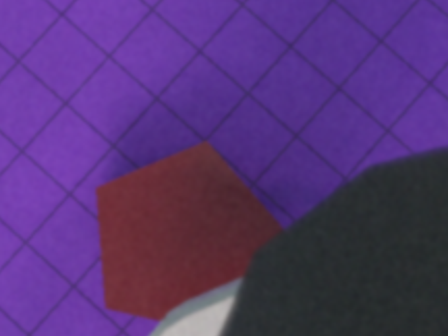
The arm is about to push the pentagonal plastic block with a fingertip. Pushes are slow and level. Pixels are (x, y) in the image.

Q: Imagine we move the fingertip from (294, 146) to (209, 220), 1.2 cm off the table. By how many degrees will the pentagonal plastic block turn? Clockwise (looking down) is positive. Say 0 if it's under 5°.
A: 0
